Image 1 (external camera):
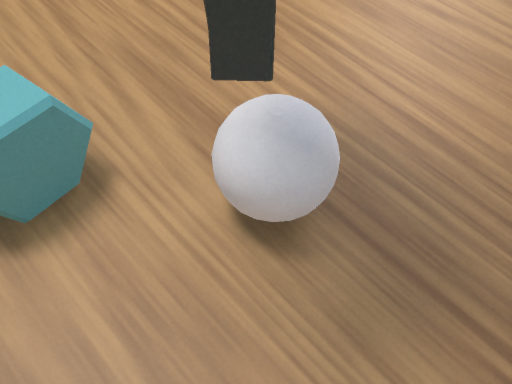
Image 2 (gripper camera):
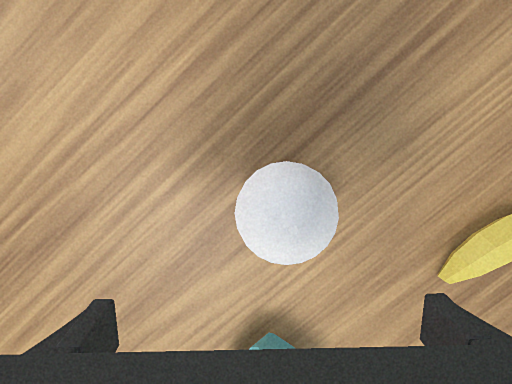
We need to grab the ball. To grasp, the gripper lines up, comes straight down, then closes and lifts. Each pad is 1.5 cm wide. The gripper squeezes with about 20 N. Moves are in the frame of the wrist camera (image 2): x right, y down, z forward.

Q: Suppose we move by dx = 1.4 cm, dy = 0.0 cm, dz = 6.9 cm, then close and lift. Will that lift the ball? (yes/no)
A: no

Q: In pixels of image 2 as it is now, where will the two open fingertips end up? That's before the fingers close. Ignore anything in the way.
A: (194, 274) and (387, 271)
